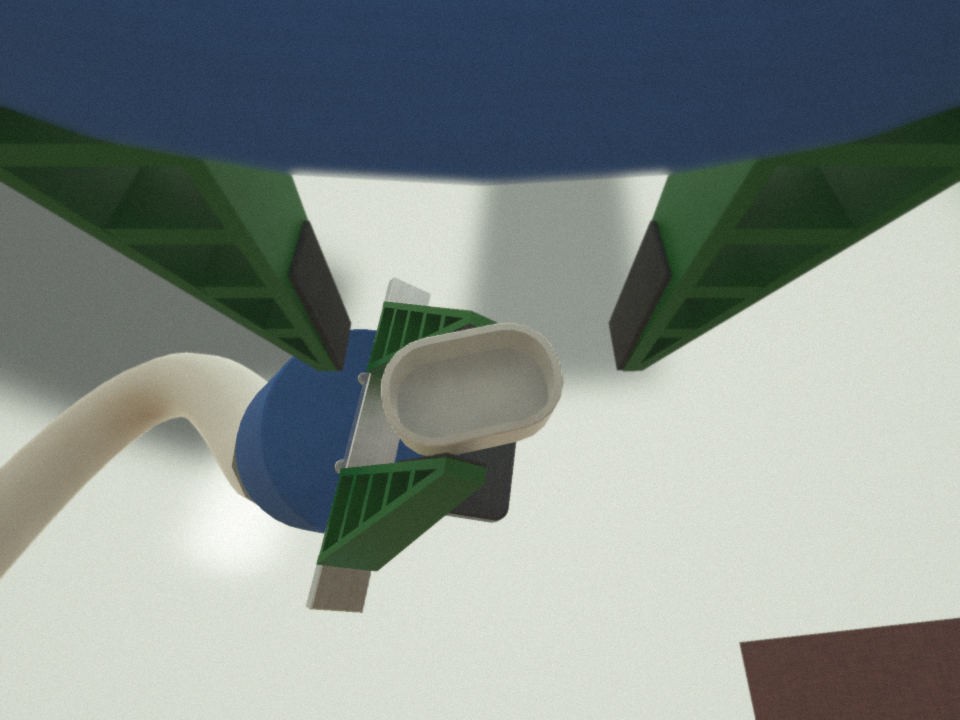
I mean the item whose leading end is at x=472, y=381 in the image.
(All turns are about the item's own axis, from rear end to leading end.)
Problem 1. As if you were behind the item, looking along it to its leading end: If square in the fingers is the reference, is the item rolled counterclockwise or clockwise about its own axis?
clockwise

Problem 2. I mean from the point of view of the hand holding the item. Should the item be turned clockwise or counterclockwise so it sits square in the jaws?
counterclockwise

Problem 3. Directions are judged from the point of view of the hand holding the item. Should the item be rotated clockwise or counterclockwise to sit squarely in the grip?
counterclockwise

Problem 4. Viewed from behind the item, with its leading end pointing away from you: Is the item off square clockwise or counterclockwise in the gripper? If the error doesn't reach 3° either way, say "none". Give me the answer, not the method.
clockwise
